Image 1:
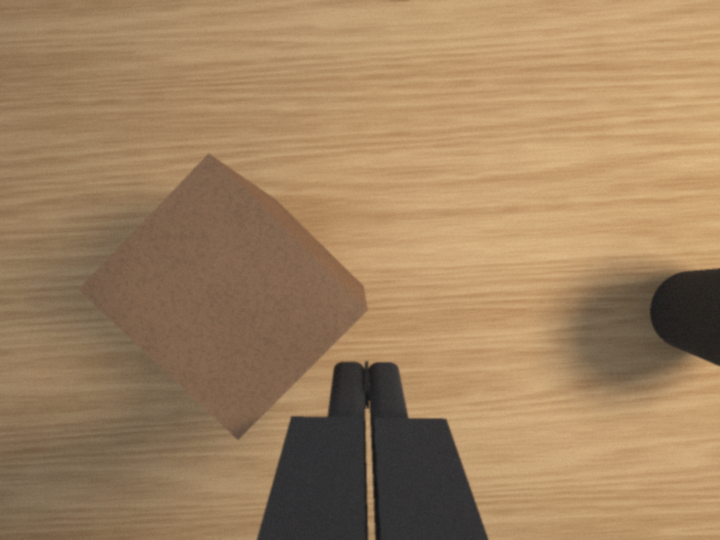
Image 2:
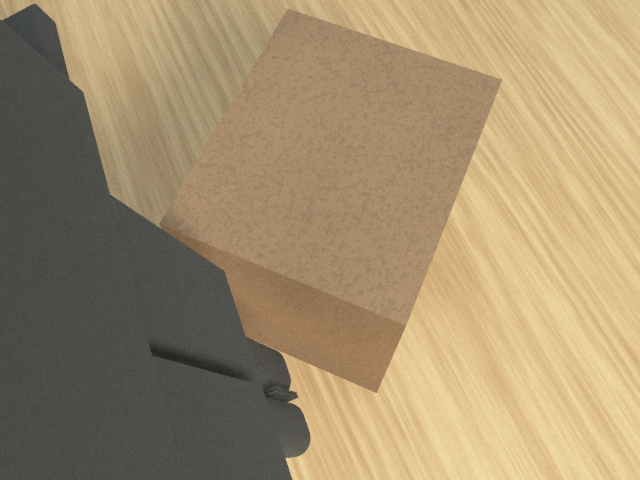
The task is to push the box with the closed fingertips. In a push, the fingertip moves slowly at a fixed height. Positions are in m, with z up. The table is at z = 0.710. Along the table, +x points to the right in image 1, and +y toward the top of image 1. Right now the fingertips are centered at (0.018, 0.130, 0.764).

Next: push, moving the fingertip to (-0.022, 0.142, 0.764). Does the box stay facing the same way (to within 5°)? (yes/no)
no

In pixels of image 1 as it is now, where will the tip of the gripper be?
(276, 343)
